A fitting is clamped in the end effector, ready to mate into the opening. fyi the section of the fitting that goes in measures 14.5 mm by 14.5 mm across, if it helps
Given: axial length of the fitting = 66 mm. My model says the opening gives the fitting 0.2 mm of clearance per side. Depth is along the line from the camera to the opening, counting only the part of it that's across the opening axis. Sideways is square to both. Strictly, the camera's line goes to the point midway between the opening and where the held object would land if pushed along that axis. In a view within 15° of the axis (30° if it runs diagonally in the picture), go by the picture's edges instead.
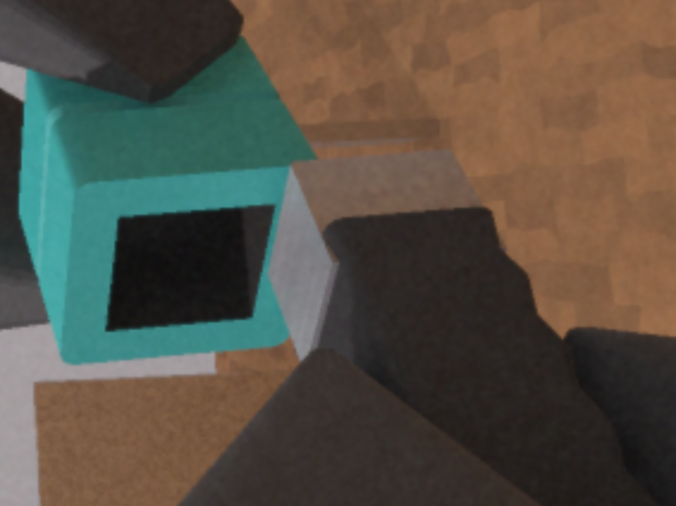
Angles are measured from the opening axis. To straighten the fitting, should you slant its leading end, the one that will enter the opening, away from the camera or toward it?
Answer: away
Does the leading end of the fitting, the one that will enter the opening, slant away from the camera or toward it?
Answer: toward
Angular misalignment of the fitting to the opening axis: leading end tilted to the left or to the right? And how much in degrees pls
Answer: 5° right
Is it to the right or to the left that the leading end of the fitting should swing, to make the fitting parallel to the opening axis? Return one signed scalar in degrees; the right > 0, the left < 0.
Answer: -5
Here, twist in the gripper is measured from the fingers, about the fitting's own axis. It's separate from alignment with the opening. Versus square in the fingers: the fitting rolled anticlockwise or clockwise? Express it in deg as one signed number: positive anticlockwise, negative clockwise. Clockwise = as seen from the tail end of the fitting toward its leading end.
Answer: 0
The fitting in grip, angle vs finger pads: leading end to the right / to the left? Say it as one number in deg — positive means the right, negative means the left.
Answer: 0
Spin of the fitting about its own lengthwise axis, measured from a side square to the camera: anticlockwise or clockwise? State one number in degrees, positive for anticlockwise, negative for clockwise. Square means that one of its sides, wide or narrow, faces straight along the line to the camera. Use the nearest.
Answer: -26
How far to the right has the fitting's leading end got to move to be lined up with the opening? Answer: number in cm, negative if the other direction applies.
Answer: -1.62
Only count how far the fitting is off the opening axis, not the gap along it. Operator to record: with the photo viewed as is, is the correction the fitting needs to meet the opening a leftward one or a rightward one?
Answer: Leftward
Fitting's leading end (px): (354, 209)
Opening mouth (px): (187, 269)
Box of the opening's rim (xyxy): [104, 203, 276, 332]
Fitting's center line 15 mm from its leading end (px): (412, 336)
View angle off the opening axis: 47°
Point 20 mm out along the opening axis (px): (257, 433)
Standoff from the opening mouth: 0.11 cm
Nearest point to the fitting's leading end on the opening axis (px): (191, 277)
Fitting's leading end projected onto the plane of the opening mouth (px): (349, 202)
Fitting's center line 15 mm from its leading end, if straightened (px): (424, 325)
